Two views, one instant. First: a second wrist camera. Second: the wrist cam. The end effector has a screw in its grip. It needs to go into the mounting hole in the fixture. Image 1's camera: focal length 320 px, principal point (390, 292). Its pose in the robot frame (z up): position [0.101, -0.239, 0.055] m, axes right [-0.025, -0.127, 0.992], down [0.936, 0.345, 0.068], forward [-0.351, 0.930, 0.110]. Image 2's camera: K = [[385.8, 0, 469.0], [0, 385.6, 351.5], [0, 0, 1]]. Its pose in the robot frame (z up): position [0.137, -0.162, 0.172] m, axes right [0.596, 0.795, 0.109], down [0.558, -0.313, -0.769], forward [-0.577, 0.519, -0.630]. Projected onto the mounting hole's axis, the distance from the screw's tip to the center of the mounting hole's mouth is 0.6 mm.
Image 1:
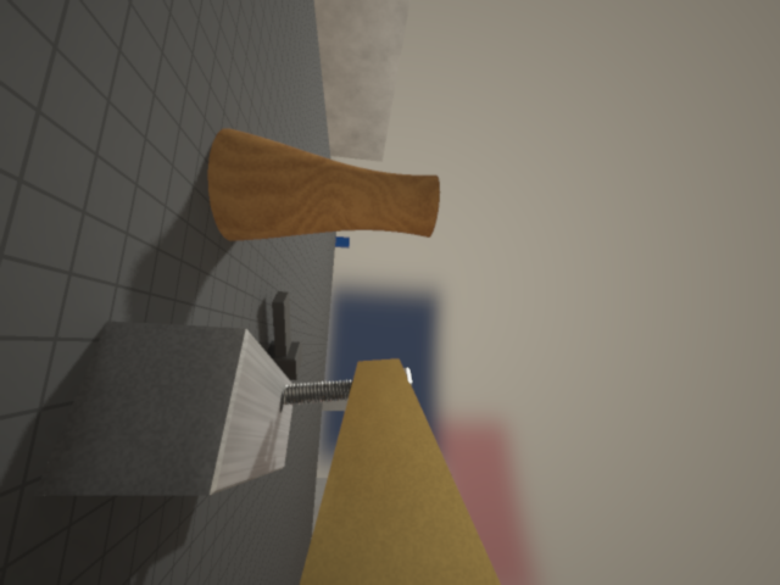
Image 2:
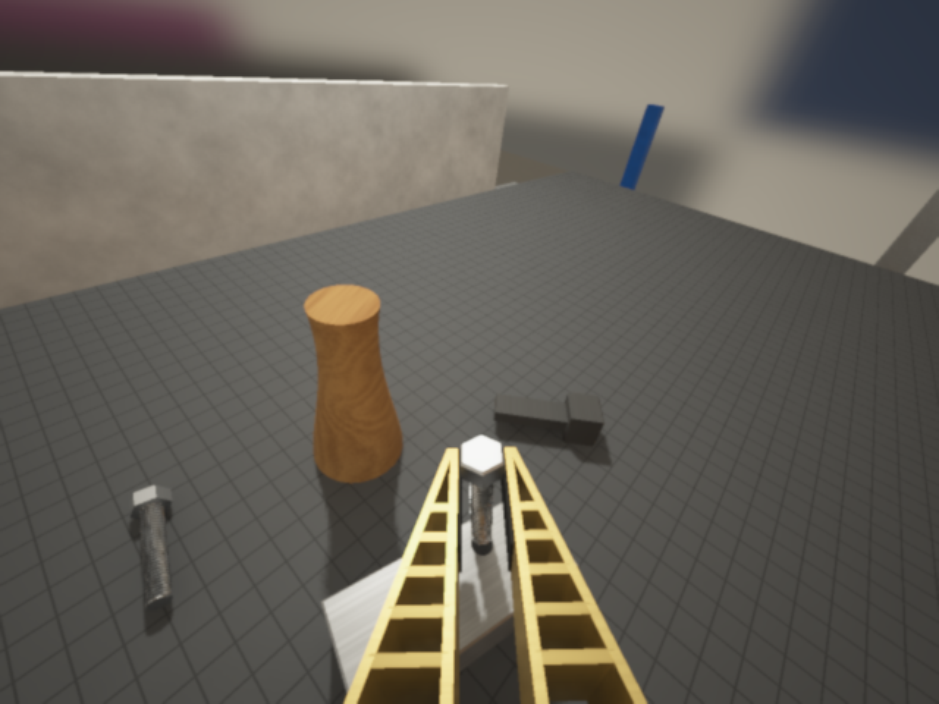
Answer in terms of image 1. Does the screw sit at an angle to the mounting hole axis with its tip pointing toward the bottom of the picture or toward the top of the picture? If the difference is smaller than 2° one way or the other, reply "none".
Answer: down
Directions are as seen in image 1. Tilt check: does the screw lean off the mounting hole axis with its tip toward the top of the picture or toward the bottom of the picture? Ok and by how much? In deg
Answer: down, 6°
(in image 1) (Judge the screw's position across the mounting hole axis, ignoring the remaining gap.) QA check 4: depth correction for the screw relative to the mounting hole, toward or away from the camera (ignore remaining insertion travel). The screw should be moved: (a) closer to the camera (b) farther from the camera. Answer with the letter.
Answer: a
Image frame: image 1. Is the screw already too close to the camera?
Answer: No
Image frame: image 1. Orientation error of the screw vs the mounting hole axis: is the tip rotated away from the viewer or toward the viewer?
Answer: away
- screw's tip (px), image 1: (285, 394)
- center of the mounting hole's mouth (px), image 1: (282, 401)
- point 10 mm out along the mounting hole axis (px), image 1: (309, 402)
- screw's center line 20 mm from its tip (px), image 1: (338, 390)
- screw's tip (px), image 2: (481, 535)
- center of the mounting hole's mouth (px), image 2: (482, 543)
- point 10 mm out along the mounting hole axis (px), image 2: (485, 530)
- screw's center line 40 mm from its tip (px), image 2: (481, 469)
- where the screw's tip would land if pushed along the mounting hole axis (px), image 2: (481, 535)
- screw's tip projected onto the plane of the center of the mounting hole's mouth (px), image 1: (283, 394)
